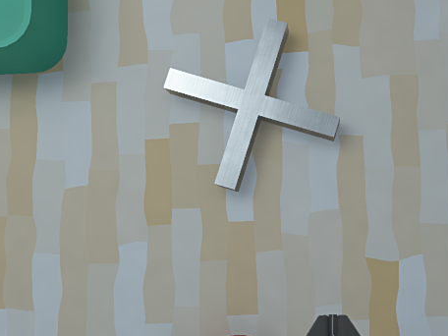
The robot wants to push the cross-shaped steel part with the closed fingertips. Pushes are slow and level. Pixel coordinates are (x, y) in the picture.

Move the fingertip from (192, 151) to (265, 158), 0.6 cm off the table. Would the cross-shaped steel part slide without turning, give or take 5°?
No
